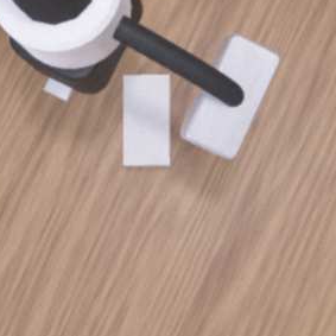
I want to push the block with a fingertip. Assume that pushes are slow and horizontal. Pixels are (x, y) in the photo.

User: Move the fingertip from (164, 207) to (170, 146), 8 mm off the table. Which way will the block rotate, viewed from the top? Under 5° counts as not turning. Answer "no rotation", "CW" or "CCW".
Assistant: CCW
